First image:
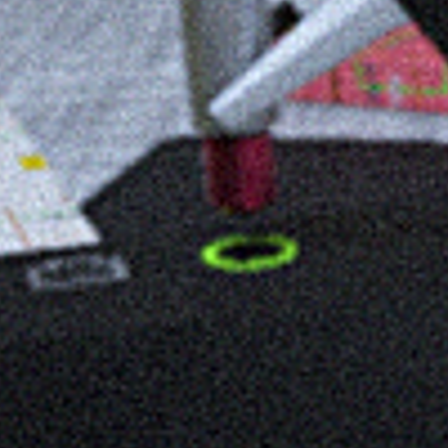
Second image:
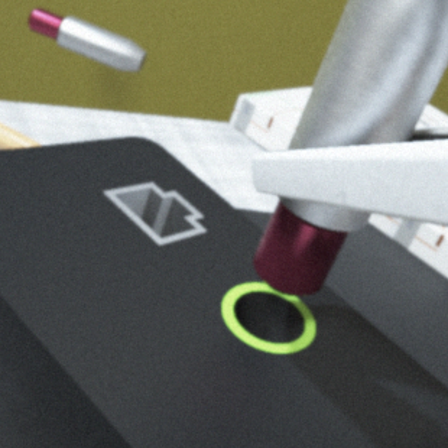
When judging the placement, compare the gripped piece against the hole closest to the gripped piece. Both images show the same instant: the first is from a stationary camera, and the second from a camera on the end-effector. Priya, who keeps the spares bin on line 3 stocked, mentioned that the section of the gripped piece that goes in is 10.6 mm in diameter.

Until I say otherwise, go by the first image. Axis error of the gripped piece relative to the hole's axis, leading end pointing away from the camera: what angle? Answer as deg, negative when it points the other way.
0
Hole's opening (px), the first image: (250, 251)
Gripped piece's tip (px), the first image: (244, 208)
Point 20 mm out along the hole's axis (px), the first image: (237, 128)
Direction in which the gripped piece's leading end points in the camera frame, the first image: [0.13, 0.97, 0.18]
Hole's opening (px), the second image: (269, 316)
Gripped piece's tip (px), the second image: (285, 278)
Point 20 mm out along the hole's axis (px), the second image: (320, 207)
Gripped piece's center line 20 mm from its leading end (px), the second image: (339, 162)
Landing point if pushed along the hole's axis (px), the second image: (268, 315)
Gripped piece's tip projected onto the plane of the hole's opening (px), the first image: (249, 252)

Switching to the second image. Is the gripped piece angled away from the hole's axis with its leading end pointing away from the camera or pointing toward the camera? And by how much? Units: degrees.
0 deg
